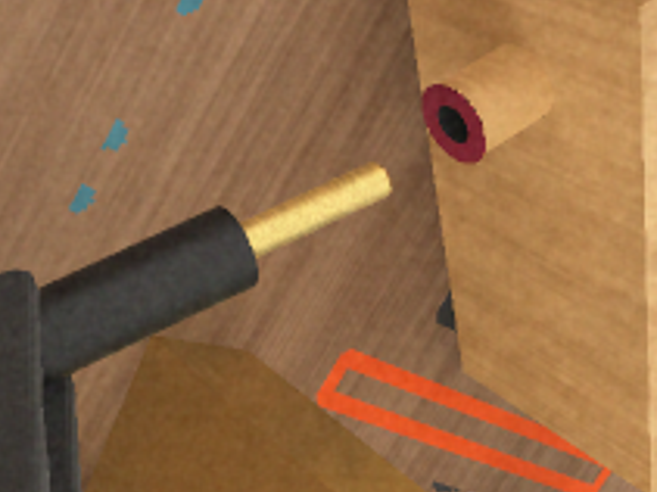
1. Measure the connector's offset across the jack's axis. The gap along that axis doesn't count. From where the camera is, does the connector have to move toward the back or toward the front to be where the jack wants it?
back

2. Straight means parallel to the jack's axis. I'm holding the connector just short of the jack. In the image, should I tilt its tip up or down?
Up

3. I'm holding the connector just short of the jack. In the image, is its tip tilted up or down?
Down

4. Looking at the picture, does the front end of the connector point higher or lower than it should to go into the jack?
lower
